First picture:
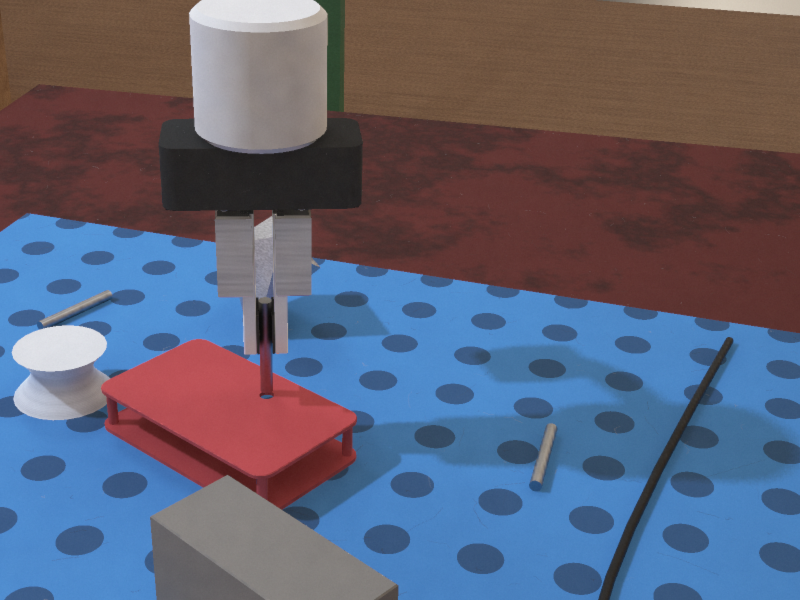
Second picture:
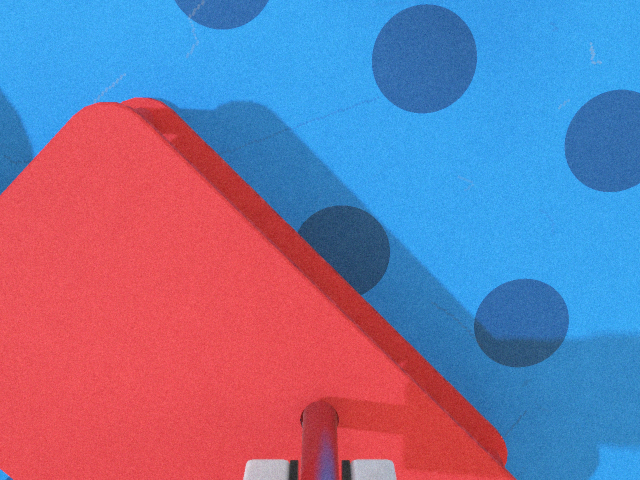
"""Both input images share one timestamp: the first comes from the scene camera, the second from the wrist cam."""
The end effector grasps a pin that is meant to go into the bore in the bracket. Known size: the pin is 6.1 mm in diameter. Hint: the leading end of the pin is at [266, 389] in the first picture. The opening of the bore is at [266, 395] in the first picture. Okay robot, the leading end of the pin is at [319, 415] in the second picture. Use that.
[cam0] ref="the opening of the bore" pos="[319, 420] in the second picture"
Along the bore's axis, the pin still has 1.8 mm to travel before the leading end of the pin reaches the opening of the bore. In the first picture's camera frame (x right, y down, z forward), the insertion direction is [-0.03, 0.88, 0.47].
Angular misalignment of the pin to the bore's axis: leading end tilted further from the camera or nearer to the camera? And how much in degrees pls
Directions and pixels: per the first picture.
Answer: further, 2°

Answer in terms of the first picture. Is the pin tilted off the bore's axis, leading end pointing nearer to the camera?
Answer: no

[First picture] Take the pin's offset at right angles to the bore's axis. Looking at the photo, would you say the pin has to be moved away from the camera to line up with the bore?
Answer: No

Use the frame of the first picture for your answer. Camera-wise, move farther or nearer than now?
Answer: Nearer

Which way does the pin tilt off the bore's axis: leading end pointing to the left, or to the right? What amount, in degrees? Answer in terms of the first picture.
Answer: 0°
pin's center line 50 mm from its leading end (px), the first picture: [265, 302]
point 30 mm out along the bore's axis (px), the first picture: [265, 342]
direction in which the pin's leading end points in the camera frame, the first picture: [-0.04, 0.86, 0.51]
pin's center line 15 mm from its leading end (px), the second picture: [319, 467]
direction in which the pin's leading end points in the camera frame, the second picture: [0.00, -0.29, 0.96]
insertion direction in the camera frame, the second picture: [0.00, -0.25, 0.97]
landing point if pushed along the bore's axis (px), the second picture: [319, 410]
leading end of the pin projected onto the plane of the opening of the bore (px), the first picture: [266, 392]
